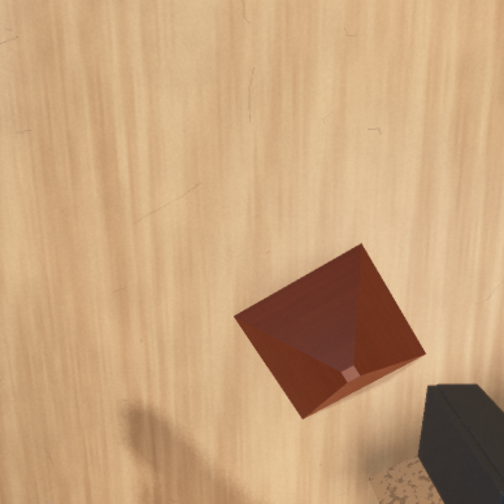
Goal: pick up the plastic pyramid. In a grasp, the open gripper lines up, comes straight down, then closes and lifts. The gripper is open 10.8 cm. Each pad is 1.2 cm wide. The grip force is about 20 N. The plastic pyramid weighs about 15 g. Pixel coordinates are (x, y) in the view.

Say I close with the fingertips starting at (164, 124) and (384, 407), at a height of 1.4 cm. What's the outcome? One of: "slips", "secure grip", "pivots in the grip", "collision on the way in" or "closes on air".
slips
